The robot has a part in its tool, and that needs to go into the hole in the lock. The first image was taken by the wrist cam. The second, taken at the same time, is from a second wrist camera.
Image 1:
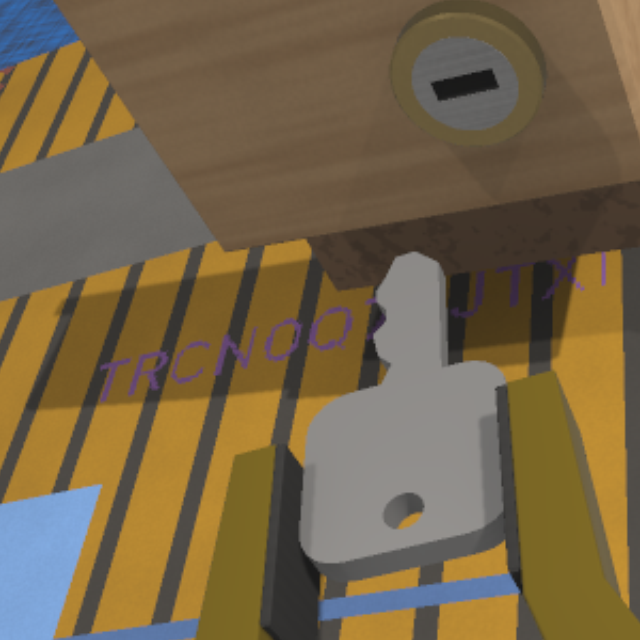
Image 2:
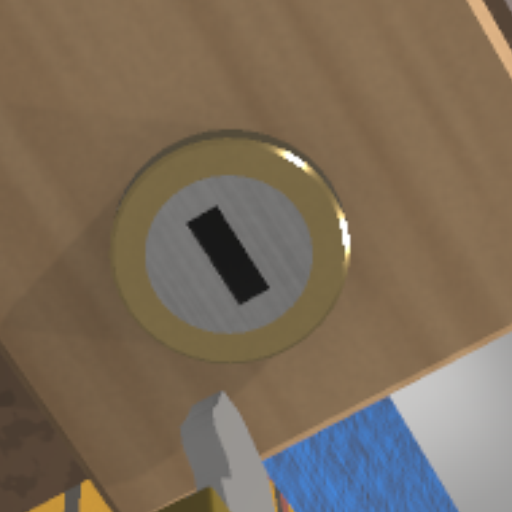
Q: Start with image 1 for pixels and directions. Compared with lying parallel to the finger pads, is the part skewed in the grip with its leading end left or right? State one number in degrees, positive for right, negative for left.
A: 0
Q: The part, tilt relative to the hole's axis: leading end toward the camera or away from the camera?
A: Away
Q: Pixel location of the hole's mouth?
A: [464, 85]
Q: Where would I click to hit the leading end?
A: [409, 261]
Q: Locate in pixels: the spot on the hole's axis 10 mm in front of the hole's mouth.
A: [448, 136]
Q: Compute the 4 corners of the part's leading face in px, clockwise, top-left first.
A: [395, 257], [415, 251], [422, 265], [403, 271]
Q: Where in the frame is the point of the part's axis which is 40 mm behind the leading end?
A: [409, 556]
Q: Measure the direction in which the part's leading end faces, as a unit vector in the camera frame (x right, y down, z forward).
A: [0.00, -0.78, 0.63]
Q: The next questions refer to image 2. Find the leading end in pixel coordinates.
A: [216, 410]
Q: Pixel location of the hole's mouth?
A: [228, 255]
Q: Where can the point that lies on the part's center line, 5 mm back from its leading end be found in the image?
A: [224, 459]
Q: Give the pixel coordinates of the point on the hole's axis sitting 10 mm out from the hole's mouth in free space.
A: [226, 297]
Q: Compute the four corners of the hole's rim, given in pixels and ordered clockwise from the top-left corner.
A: [185, 223], [216, 204], [270, 288], [239, 305]
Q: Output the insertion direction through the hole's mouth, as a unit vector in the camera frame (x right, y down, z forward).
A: [0.14, -0.36, 0.92]
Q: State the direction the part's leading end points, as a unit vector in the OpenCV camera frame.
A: [0.01, -0.54, 0.84]
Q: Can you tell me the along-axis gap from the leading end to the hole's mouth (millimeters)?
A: 31.0 mm
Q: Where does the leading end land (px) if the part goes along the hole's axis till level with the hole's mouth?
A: [224, 254]
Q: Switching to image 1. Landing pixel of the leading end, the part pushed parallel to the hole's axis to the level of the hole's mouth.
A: [463, 86]
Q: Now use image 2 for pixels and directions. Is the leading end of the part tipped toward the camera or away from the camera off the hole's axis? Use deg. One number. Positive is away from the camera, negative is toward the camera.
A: -12
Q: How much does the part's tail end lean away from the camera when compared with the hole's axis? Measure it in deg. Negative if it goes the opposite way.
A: +12
